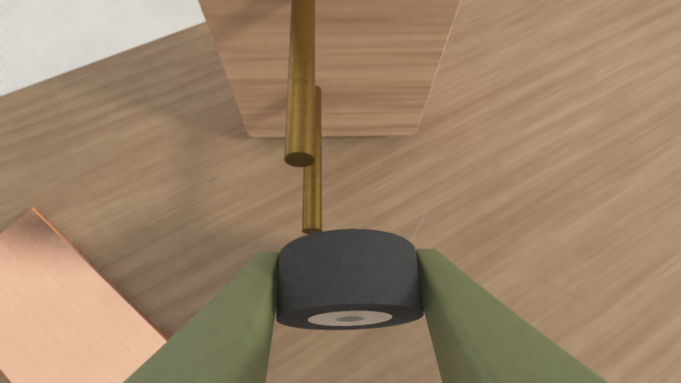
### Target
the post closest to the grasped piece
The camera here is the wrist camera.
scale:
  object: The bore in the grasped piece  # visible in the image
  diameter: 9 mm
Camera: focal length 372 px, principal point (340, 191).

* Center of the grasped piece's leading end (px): (347, 253)
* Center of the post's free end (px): (312, 231)
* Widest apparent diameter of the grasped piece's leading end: 136 px
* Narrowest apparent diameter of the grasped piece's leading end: 45 px
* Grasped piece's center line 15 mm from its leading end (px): (349, 300)
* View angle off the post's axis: 71°
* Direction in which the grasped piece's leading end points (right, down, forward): [-0.03, -0.88, 0.48]
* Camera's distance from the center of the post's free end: 12.8 cm
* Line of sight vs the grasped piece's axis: 71°
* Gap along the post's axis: 8 mm
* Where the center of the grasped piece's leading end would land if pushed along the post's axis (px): (346, 230)
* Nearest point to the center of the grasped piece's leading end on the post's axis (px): (311, 255)

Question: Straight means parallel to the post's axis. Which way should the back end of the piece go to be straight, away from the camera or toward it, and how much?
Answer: Away from the camera, 3 degrees.

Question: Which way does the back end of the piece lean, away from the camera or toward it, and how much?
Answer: Toward the camera, 3 degrees.

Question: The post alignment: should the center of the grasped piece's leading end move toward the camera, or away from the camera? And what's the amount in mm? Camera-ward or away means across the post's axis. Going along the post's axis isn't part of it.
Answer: 1 mm away
